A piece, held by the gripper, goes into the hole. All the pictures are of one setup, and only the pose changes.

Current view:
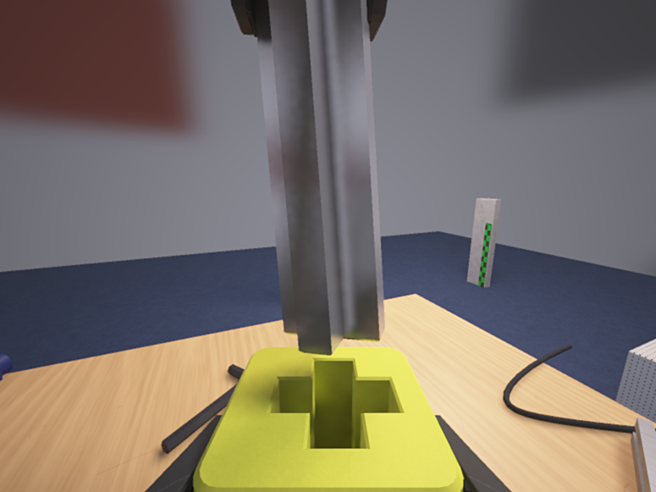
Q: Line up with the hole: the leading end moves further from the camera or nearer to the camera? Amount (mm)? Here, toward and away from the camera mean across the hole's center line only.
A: 14 mm nearer
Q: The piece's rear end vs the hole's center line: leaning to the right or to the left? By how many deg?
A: 4 degrees left
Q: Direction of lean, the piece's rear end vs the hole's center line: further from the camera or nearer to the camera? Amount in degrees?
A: 4 degrees further
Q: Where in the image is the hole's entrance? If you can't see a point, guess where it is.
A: (334, 393)
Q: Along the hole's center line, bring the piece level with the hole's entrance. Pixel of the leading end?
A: (334, 370)

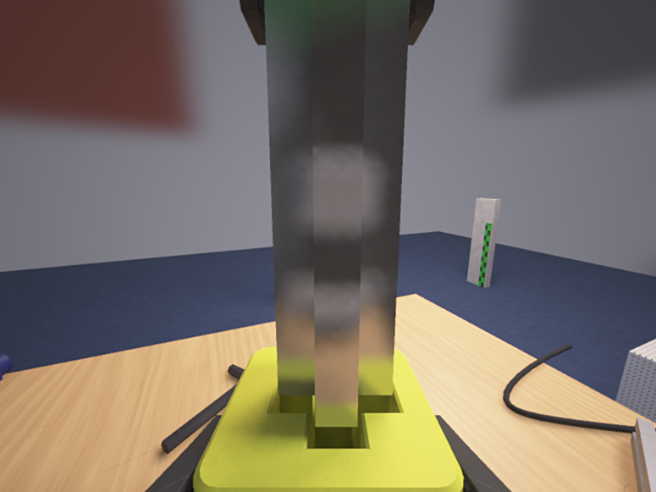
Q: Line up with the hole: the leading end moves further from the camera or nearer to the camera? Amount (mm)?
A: 0 mm
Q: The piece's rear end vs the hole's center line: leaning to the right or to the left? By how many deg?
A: 0 degrees
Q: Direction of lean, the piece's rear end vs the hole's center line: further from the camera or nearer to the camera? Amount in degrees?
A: 0 degrees
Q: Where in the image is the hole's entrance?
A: (334, 393)
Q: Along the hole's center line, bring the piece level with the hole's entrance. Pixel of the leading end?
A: (334, 393)

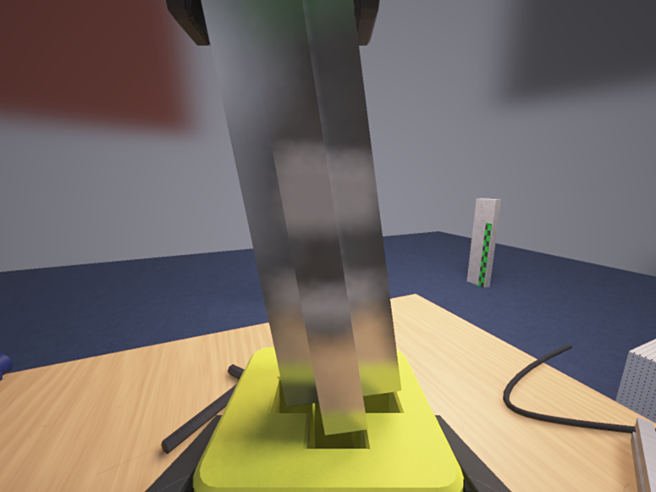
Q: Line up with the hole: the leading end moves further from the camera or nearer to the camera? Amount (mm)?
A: 2 mm further
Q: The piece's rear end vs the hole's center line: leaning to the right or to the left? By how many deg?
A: 9 degrees left
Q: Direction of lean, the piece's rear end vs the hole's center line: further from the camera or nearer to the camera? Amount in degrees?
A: 1 degree nearer
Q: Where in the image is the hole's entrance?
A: (334, 393)
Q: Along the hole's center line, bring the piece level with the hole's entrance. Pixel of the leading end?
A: (343, 396)

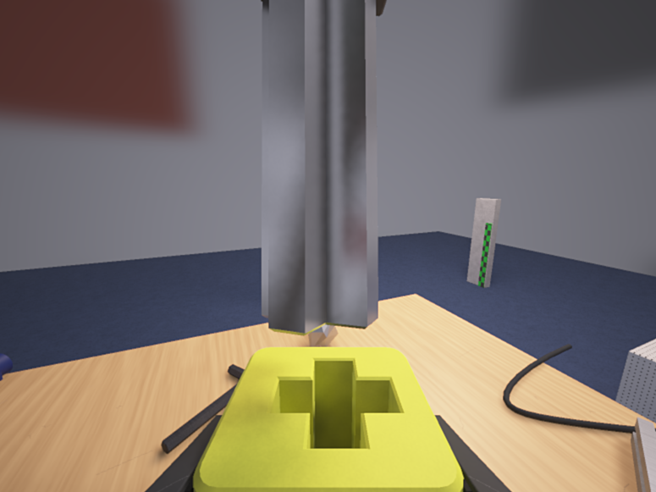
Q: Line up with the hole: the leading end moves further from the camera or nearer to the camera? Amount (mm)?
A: 1 mm further
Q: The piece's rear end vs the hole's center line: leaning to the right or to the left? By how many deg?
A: 0 degrees
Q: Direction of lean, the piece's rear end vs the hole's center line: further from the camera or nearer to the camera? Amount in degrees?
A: 11 degrees further
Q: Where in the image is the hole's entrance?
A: (334, 393)
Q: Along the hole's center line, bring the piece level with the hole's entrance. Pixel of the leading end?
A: (318, 394)

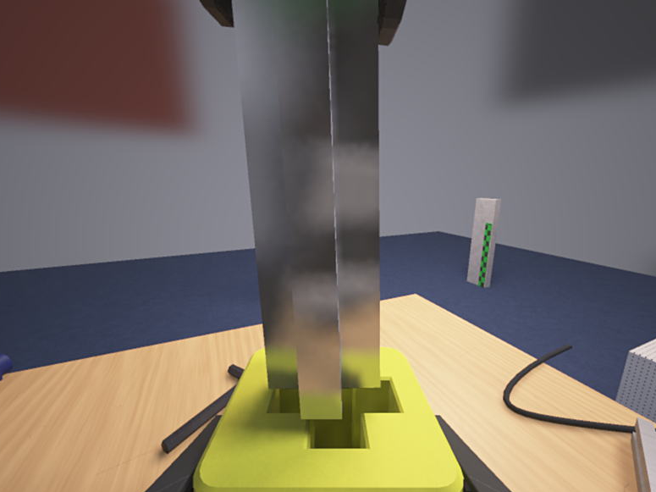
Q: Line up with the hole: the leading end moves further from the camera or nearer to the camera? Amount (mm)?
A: 2 mm nearer
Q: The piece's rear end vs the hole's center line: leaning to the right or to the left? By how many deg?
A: 2 degrees left
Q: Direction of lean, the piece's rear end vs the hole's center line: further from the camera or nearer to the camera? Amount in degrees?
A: 1 degree nearer
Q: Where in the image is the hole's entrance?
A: (334, 393)
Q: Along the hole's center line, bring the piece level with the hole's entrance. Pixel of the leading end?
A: (324, 389)
